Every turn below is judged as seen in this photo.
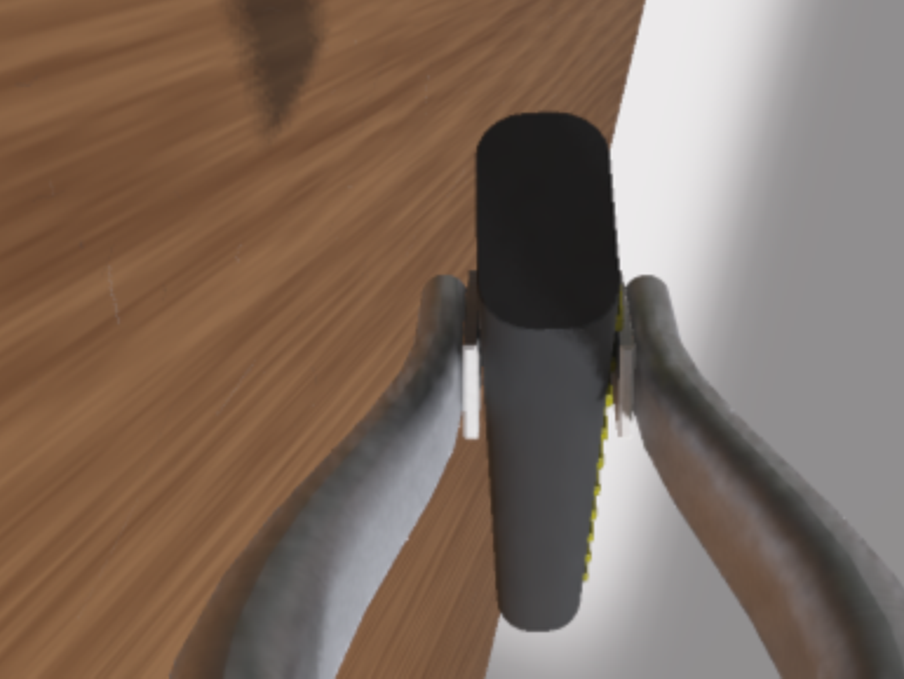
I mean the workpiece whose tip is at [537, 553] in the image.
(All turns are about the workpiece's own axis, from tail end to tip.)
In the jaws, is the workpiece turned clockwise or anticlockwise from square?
Anticlockwise
